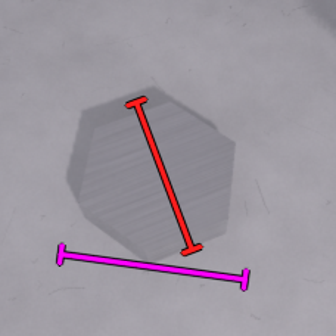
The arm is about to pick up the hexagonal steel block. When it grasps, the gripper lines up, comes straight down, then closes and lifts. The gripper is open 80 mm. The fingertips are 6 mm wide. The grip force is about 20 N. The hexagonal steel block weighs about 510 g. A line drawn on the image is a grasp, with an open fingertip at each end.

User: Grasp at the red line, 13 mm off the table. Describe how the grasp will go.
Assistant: It's held firmly, and lifts cleanly.
